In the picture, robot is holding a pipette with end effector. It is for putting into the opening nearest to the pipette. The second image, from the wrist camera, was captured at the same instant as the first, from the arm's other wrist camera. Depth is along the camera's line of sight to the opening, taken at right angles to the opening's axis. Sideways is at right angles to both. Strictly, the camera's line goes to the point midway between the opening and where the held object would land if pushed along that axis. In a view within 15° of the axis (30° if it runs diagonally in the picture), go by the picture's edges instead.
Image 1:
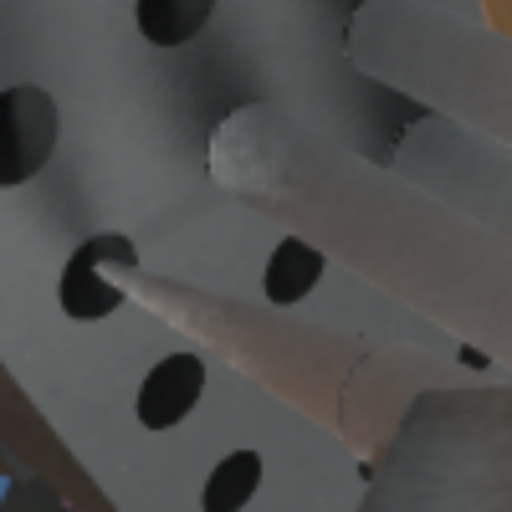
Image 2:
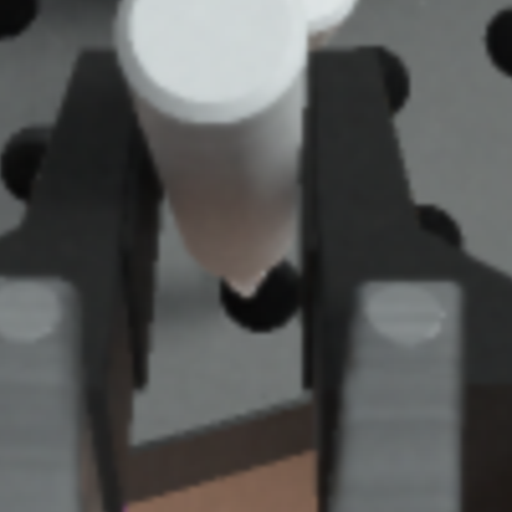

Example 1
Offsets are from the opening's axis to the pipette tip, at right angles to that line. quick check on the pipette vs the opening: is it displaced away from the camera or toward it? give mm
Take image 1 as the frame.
toward the camera, 1.8 mm

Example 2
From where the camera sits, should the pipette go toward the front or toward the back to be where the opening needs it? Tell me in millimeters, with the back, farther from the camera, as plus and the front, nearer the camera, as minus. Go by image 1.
+1.8 mm

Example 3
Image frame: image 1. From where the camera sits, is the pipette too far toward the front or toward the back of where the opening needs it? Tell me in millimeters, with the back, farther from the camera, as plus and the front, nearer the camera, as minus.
-1.8 mm

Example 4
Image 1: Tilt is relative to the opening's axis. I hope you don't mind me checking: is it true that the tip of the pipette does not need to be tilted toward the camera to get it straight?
No

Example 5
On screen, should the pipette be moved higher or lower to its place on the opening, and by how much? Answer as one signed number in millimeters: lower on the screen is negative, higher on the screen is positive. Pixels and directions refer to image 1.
-1.2 mm

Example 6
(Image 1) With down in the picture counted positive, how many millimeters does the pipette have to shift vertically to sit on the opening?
1.2 mm

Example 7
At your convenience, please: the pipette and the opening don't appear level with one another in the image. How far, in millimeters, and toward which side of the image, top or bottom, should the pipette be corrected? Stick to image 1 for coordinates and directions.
Toward the bottom, 1.2 mm

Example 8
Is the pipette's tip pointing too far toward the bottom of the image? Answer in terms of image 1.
Yes

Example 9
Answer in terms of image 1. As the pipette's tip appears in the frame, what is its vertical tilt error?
Tip tilted down

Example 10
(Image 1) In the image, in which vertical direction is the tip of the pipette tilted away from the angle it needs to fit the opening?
Down
